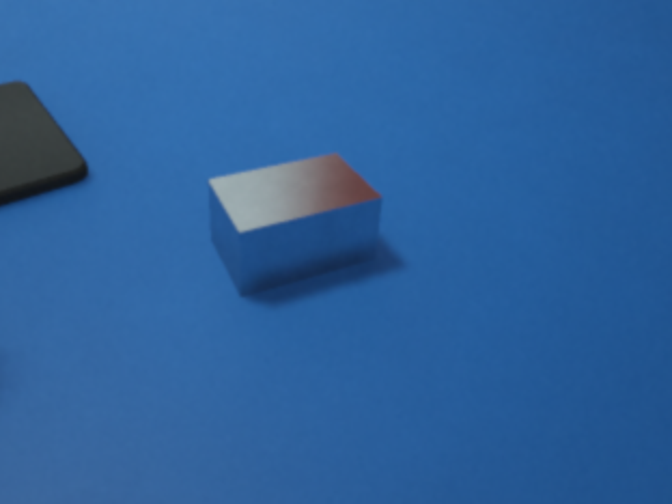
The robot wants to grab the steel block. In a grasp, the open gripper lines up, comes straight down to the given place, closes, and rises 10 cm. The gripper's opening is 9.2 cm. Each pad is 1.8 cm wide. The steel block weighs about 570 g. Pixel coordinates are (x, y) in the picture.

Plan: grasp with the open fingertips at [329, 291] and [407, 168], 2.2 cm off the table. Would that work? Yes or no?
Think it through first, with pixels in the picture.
Way in: clear.
The fingers overlap it by 0.9 cm from their tips.
They meet a corner or a slope.
That's too steep for friction to hold.
Answer: No
